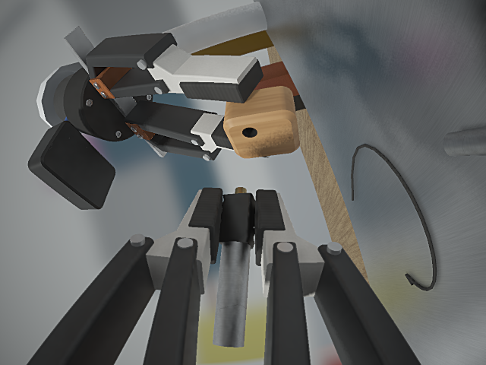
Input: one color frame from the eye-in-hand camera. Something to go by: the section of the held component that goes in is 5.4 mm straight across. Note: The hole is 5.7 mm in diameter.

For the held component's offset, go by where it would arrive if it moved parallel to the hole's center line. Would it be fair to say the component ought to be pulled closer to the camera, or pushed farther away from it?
pulled
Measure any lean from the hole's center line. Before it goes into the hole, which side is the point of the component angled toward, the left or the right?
It's angled toward the right.
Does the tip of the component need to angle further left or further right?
Further left
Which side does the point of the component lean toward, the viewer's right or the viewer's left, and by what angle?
The viewer's right, 2°
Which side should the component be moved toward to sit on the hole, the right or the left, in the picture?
right
